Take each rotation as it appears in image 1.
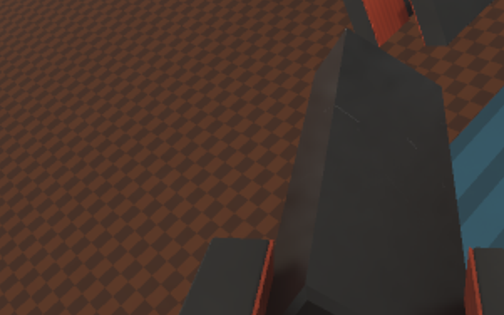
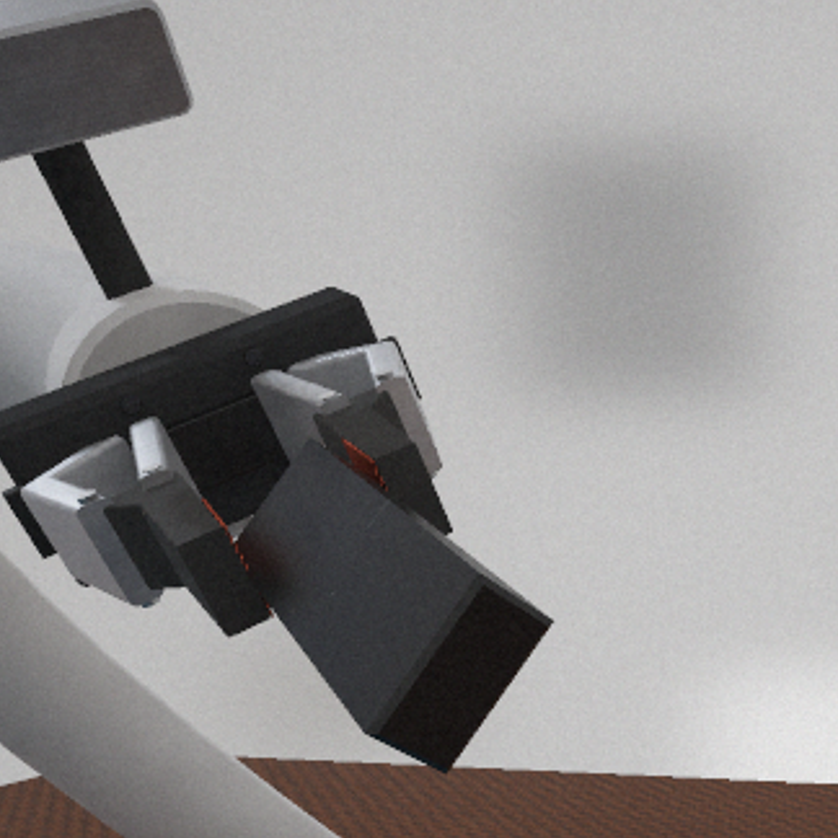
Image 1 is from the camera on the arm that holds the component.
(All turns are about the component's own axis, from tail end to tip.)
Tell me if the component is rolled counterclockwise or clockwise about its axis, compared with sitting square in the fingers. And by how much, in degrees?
Clockwise, 31°

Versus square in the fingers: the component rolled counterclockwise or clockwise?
Clockwise
